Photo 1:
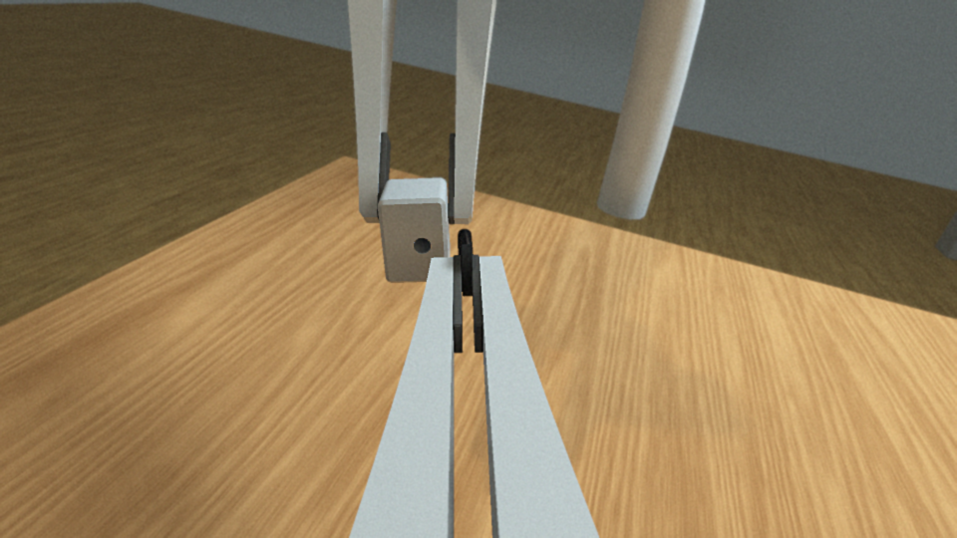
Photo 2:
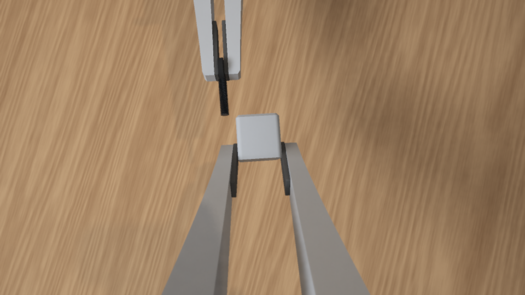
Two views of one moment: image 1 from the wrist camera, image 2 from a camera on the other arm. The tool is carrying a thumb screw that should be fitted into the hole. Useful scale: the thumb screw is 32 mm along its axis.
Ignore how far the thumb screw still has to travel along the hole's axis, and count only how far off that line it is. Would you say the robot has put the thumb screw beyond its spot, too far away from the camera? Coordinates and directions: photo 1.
No

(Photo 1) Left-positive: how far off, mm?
-14.5 mm
